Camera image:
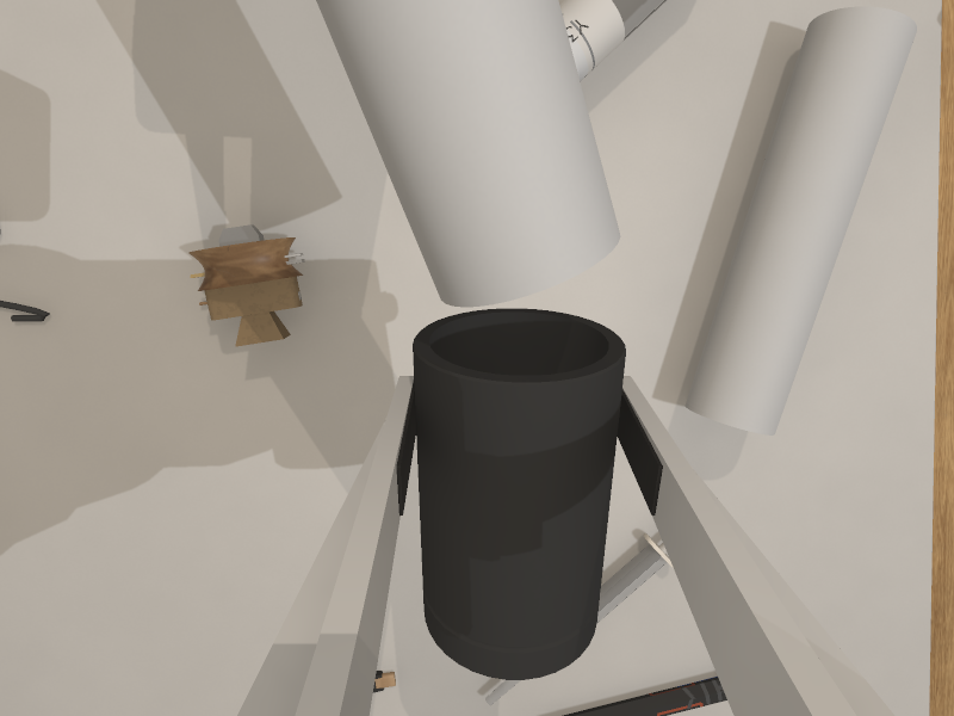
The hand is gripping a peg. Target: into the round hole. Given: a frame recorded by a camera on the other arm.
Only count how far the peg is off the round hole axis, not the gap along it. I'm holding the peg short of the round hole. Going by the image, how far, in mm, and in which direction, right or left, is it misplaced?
1 mm, right

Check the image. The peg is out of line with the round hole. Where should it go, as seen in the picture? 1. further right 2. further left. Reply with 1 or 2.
2

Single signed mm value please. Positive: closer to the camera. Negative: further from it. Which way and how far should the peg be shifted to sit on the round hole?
-4

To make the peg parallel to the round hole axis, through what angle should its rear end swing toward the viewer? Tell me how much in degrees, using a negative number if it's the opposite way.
-5

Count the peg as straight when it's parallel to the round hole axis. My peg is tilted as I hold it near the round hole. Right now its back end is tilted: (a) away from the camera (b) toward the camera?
b
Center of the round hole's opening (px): (518, 339)
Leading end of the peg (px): (526, 262)
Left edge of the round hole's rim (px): (430, 336)
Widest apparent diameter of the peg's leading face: 191 px
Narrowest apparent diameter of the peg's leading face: 56 px
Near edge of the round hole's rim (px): (516, 375)
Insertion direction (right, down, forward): [0.00, 0.92, 0.38]
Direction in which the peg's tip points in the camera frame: [0.35, 0.85, 0.40]
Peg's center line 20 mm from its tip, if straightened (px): (531, 135)
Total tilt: 21 degrees
